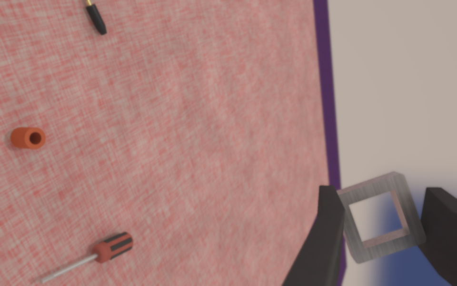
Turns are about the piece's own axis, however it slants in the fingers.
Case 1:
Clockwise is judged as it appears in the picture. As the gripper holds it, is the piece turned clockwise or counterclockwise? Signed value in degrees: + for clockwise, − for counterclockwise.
-21
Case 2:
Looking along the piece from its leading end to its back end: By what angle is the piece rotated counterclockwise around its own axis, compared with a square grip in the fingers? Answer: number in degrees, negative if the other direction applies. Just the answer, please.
-21
